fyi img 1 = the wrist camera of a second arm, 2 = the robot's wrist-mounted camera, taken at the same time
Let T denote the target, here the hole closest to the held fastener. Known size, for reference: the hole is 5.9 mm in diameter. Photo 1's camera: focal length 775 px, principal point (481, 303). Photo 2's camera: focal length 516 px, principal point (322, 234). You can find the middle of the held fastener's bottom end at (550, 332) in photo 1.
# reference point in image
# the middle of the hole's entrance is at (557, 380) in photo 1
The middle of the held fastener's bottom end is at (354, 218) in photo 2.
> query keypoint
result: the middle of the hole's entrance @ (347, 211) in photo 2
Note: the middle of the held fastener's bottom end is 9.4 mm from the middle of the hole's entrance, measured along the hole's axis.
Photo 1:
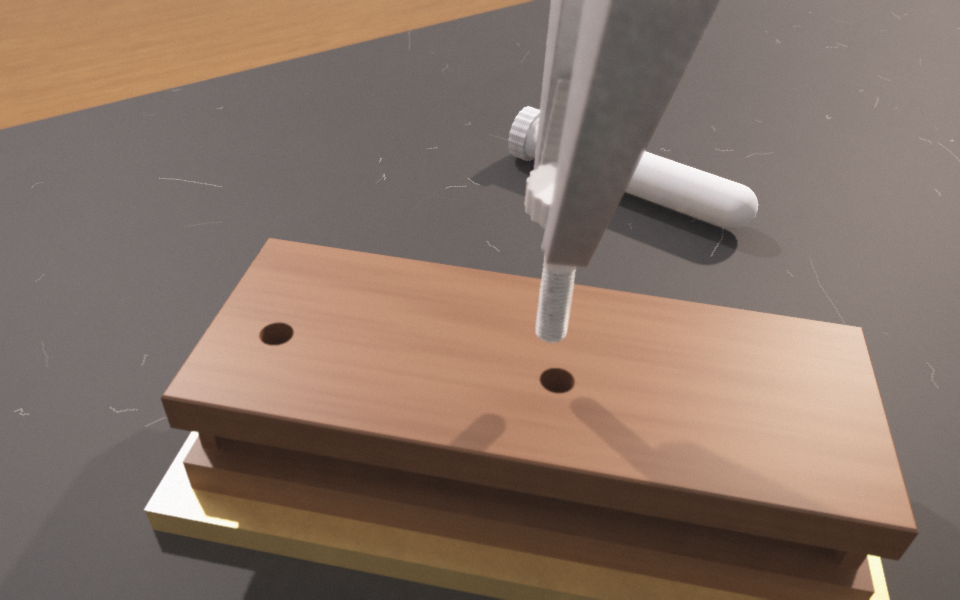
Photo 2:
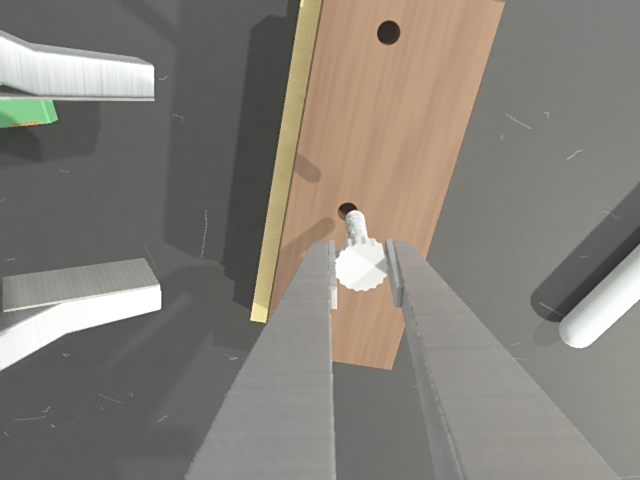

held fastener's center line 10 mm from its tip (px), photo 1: (557, 284)
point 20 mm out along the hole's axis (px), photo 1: (571, 288)
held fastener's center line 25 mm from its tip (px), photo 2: (360, 261)
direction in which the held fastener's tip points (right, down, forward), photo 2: [0.00, -0.42, 0.91]

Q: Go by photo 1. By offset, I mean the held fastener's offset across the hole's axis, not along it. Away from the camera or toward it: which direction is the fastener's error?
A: Away from the camera.
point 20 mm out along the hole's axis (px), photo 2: (351, 242)
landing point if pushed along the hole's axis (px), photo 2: (352, 205)
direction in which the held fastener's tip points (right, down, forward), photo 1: [-0.04, 0.75, 0.66]
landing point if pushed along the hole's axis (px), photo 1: (545, 373)
